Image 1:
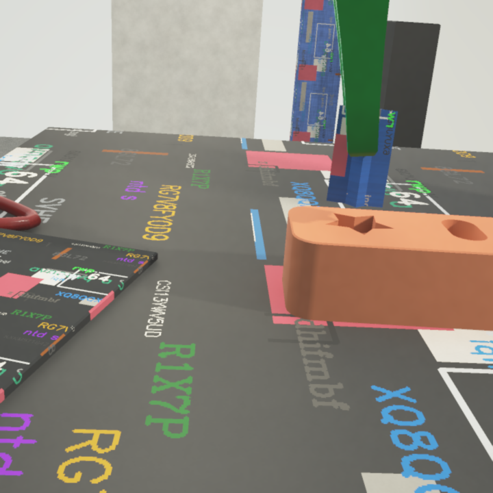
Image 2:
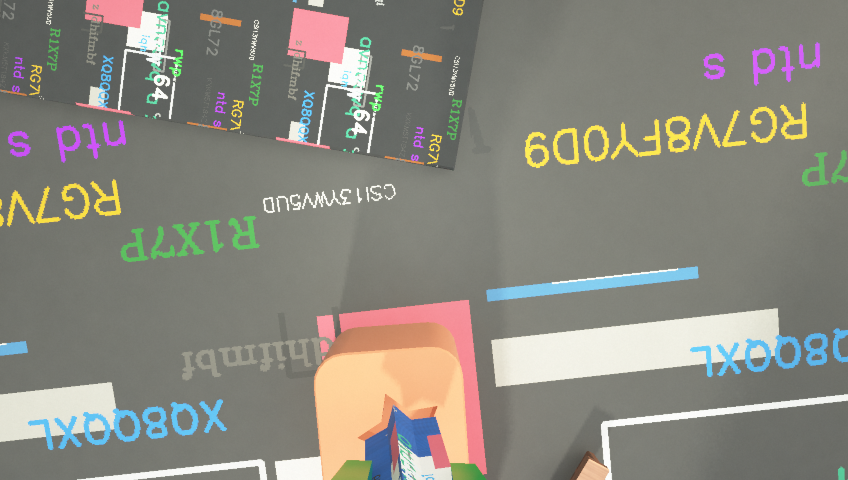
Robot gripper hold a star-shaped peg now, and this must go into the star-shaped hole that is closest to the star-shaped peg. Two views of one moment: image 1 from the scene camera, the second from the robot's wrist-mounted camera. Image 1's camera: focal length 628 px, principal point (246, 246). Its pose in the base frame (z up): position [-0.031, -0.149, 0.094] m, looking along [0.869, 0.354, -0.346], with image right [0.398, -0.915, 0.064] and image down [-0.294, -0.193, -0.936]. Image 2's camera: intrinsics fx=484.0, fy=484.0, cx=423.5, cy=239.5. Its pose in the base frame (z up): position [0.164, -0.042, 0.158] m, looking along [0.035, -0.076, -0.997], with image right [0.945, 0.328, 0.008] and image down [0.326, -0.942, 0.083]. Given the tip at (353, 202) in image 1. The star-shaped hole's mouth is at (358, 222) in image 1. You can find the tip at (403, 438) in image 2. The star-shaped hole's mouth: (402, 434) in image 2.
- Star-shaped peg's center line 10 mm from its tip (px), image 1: (358, 174)
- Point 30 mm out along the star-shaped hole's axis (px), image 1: (369, 138)
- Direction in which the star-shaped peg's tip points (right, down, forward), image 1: [-0.11, 0.97, 0.24]
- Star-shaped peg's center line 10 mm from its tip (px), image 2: (407, 460)
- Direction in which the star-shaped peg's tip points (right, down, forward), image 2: [-0.12, -0.12, 0.99]
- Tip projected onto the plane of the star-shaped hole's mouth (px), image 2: (404, 426)
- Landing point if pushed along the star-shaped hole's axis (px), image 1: (351, 221)
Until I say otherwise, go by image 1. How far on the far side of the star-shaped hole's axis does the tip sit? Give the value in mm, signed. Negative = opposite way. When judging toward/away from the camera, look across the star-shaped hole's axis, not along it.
+0.3
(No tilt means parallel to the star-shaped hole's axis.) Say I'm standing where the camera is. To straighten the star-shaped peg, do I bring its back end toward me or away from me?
Toward
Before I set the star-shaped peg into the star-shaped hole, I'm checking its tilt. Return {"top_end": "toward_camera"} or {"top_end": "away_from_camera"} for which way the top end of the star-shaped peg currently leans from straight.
{"top_end": "away_from_camera"}
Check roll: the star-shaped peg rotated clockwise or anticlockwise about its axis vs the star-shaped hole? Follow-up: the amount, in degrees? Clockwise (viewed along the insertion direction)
6 degrees clockwise
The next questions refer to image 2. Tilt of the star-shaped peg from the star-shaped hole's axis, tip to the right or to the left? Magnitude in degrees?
7 degrees left
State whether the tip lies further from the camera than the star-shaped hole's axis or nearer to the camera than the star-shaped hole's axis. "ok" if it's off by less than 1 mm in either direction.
Nearer
